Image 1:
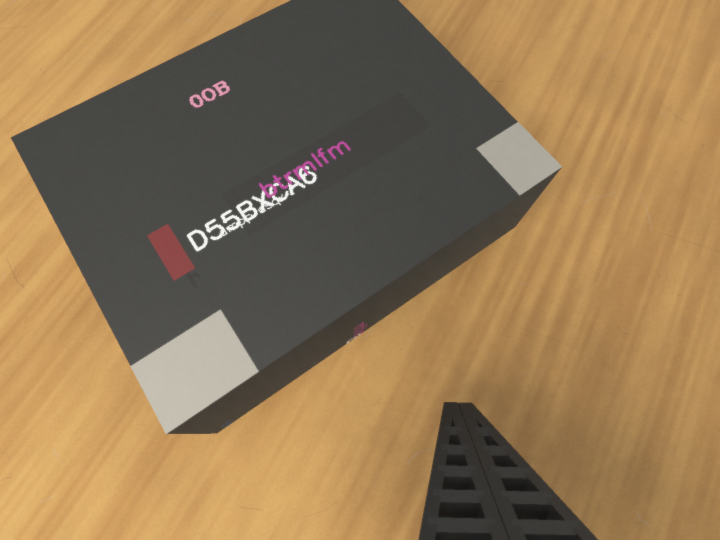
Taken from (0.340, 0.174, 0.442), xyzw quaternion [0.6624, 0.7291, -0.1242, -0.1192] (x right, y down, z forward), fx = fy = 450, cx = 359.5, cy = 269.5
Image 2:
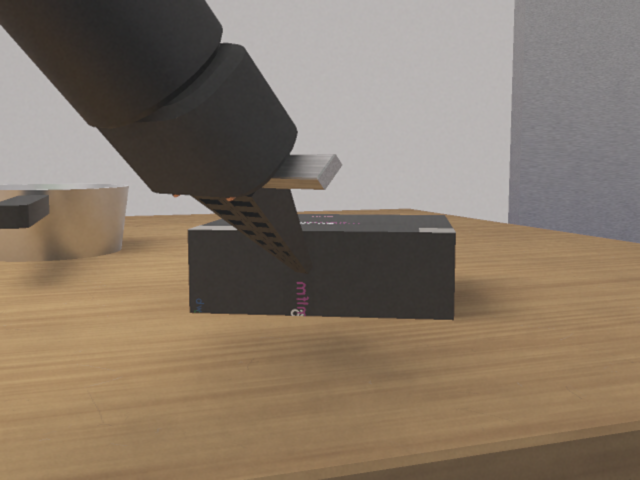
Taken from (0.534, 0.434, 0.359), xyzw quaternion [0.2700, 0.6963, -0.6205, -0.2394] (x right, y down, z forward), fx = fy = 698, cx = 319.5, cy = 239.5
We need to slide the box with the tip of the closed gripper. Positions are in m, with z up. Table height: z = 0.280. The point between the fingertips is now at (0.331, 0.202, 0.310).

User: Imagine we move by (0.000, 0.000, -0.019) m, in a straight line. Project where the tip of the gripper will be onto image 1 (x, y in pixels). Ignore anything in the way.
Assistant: (444, 411)

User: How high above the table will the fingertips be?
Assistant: 0.011 m

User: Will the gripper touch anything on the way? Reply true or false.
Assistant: false
